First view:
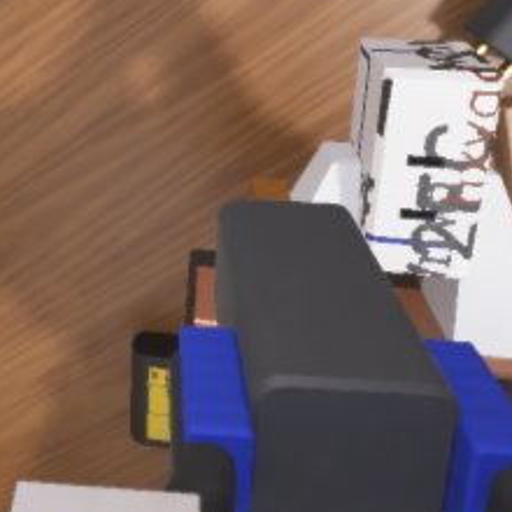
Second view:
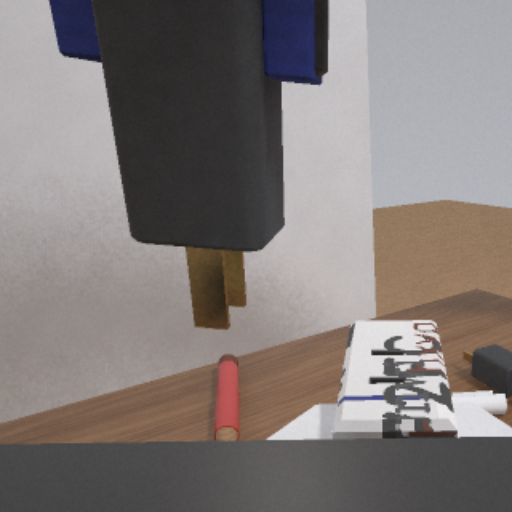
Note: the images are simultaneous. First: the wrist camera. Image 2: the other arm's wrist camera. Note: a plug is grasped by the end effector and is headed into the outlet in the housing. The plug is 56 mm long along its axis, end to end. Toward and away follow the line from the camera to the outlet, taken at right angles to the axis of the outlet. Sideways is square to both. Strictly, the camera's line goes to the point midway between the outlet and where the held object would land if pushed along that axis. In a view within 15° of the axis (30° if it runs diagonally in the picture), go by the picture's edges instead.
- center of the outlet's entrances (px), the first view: (421, 188)
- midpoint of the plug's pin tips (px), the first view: (264, 209)
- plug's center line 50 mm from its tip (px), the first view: (334, 425)
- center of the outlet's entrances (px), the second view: (387, 365)
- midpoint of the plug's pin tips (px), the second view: (222, 316)
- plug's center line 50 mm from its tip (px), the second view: (196, 18)
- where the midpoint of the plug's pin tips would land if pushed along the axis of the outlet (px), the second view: (233, 369)
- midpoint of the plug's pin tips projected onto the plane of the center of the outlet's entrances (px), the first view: (259, 178)
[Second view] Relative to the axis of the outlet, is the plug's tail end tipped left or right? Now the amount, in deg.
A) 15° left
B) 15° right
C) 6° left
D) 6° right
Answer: D
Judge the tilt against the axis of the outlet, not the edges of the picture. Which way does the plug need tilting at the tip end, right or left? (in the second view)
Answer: Right
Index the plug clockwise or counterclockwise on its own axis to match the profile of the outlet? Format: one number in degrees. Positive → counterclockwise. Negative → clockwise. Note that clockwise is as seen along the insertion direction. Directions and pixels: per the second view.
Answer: 0
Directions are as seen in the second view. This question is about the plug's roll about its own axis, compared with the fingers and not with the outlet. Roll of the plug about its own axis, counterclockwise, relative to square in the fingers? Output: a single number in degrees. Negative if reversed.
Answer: 0
